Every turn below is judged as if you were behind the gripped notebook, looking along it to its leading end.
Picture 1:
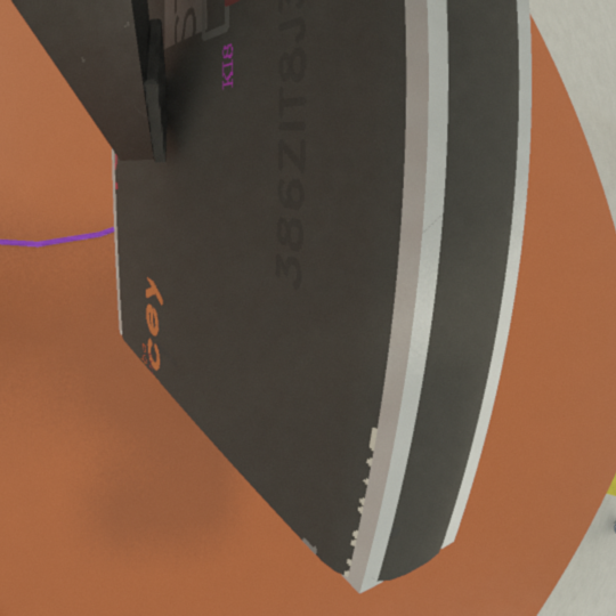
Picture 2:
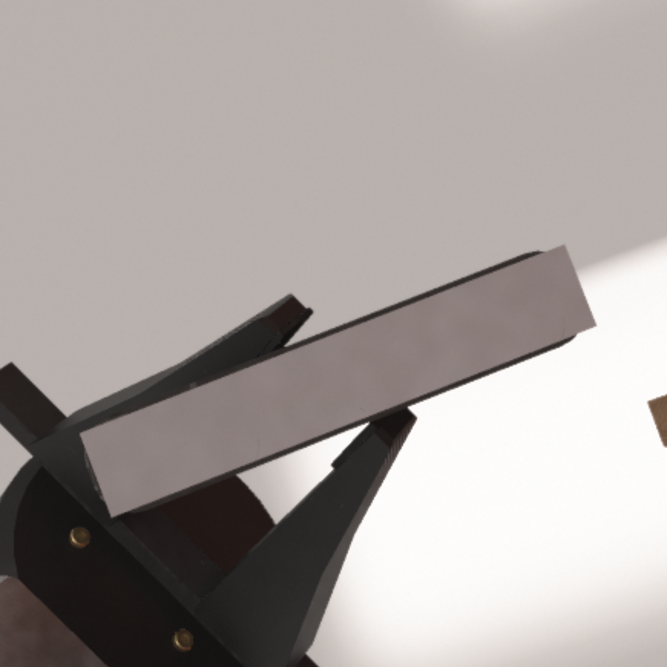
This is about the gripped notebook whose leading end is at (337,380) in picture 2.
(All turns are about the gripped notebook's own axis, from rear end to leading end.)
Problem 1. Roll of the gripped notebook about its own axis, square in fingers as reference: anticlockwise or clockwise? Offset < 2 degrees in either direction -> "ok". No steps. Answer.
anticlockwise
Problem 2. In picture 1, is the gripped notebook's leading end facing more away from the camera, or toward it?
away
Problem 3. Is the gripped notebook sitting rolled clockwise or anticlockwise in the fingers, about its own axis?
anticlockwise
